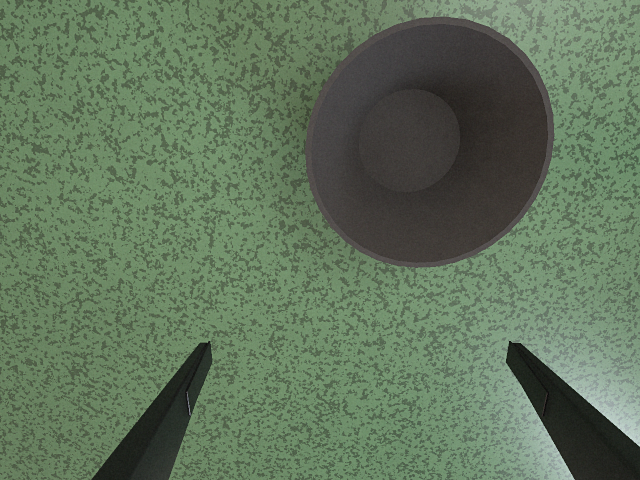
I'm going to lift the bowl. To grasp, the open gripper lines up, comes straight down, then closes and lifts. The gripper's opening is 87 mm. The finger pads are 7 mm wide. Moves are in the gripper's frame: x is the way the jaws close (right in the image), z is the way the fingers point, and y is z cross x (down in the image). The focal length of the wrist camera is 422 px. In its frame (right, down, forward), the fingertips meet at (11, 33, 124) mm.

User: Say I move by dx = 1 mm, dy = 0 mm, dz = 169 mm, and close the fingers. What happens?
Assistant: It swings in the fingers, since they grip too far from its center of mass.
